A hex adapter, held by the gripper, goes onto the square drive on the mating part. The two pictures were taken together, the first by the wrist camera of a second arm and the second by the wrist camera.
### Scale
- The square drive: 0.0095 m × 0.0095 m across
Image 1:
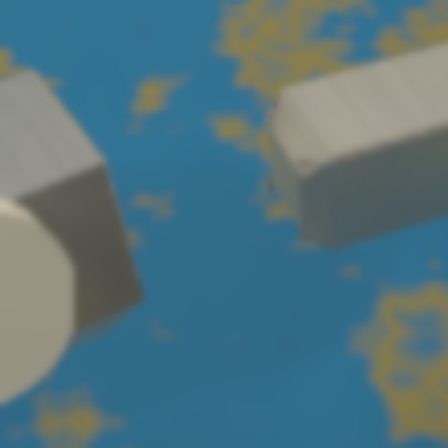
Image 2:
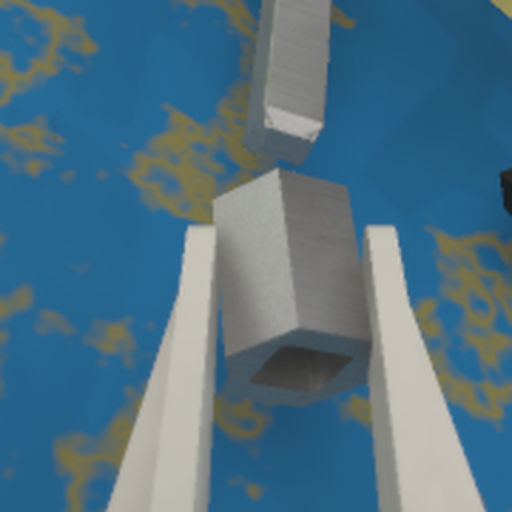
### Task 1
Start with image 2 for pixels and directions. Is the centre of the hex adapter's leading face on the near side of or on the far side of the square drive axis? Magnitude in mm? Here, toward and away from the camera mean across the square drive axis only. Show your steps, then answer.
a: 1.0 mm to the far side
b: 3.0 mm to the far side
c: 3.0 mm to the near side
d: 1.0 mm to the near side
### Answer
Image 2: leading end at (280,214), square drive at (282,145)
Image 1: leading end at (76,201), square drive at (284,176)
Let g be the gap along the axis, d the offset away from image 2's camera, and s the offset to the right in image 2
s ≈ 0.7 mm
In image 2 it looks 9.2 mm out along the axis: 0.72 g + 0.7 d = 9.2
In image 1 it looks -2.4 mm across the axis (down is positive): 0.9 d + 0.44 s = -2.4
Solving: g = 15.7 mm, d = -3.0 mm
Answer: c
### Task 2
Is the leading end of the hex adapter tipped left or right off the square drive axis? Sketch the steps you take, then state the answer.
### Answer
Leading end at (280,214)
20 mm back along its center line: (297,343)
If it were straight, that would be at (269,338)
The difference has a component of 27.7 px right
At about 8.1 px/mm, that's 27.7 / 8.1 = 3.4 mm
Its back end leans asin(3.4 / 20) = 10° that way, so its leading end points left
Answer: left
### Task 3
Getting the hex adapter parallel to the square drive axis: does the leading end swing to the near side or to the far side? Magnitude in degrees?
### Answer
far side, 3°
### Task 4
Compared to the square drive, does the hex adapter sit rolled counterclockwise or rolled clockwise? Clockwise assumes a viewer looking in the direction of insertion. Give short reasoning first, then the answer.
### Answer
Across its leading end, its midline runs from (216,199) to (341,229)
Matched to the square drive, that would run from (213,205) to (345,224)
So it's rolled about 7° clockwise
Answer: clockwise
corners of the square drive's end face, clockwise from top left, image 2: (266,120), (316,136), (297,170), (248,155)
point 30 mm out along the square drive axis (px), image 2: (266,313)
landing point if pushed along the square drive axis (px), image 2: (288,131)
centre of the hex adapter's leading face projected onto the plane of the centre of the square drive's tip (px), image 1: (282,142)
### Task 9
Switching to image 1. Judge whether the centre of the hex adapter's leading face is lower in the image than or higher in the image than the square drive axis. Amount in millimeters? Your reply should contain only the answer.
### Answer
higher, 2.5 mm
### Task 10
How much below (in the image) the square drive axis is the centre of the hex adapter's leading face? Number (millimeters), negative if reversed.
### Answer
-2.5
